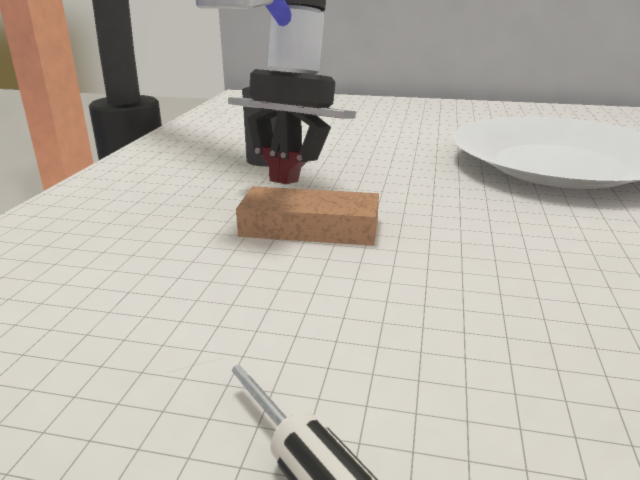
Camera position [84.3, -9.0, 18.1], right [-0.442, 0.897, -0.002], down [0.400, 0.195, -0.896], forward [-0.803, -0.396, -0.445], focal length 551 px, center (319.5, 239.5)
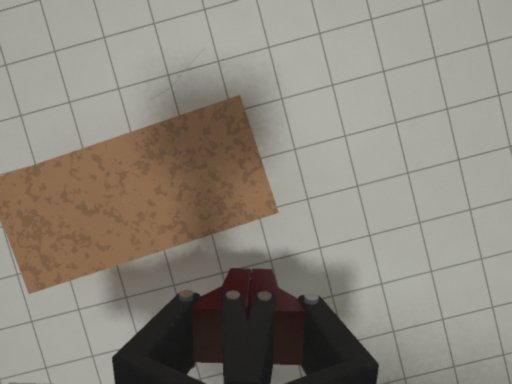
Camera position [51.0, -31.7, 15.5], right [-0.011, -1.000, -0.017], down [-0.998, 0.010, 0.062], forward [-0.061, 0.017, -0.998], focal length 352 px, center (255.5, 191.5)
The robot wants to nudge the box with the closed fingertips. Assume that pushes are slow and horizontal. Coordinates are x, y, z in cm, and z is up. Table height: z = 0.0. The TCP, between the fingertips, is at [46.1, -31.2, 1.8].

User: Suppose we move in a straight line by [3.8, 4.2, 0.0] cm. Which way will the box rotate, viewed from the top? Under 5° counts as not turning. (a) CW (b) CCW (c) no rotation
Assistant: b

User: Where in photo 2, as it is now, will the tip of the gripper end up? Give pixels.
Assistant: [143, 196]
